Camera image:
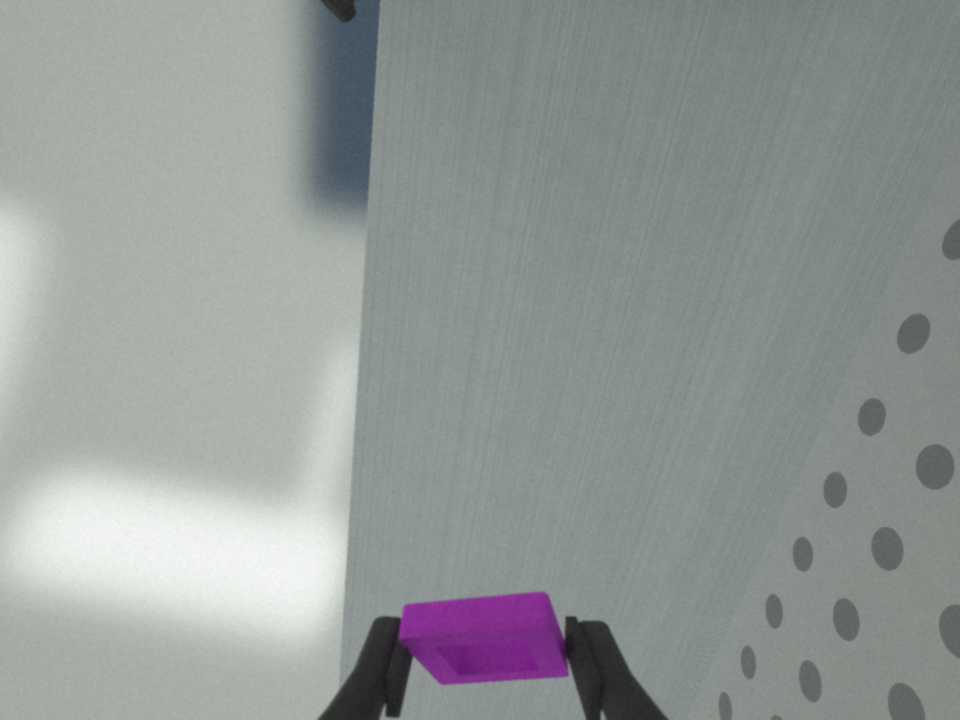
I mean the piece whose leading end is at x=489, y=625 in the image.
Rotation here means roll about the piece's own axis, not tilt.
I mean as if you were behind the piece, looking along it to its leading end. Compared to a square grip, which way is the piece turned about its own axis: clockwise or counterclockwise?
counterclockwise

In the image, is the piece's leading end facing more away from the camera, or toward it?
away
